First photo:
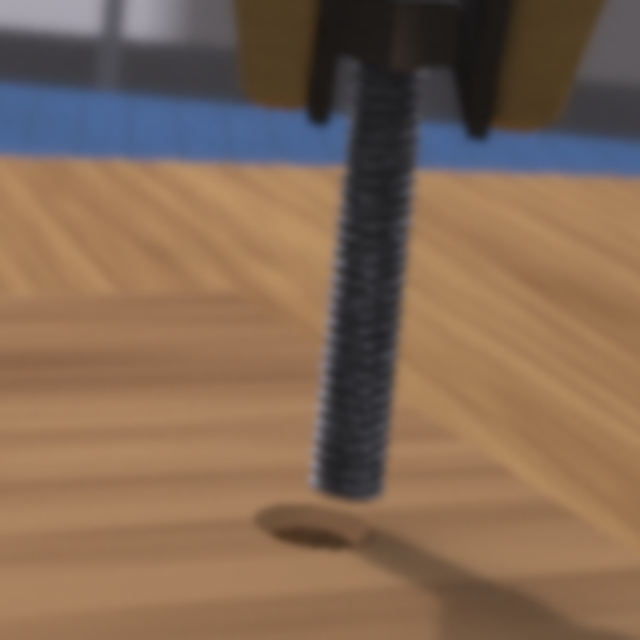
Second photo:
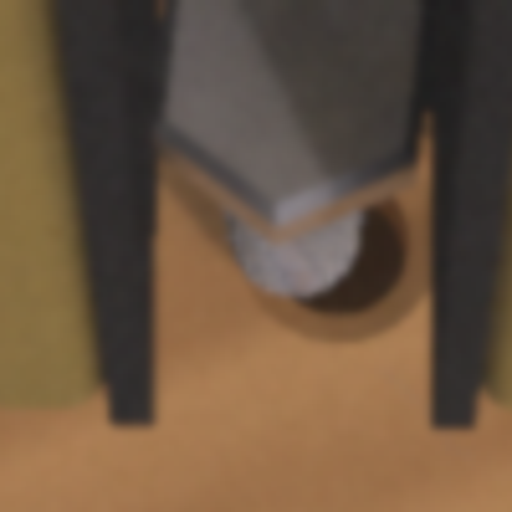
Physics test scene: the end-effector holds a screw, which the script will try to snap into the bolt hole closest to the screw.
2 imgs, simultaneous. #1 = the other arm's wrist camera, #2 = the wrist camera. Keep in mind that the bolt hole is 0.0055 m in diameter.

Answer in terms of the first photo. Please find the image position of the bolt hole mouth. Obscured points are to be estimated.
[314, 526]
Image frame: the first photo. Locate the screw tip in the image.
[345, 490]
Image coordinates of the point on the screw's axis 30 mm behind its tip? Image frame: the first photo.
[394, 26]
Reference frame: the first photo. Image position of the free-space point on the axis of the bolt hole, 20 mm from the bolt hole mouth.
[346, 219]
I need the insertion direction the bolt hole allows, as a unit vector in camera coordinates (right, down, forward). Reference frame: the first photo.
[-0.09, 0.99, 0.10]
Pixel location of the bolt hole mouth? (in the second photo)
[338, 238]
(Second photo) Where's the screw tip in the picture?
[293, 230]
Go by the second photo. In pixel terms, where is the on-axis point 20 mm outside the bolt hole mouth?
[346, 149]
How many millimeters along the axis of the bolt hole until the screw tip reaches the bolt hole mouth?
2.5 mm
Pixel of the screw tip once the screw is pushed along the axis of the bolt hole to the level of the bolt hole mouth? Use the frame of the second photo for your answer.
[292, 239]
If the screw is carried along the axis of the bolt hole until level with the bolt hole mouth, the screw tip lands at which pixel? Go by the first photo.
[342, 528]
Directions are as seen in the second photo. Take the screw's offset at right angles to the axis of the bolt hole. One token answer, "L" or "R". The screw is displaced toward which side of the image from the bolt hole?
L
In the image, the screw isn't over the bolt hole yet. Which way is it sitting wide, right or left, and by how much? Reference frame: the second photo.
Left, 1.7 mm
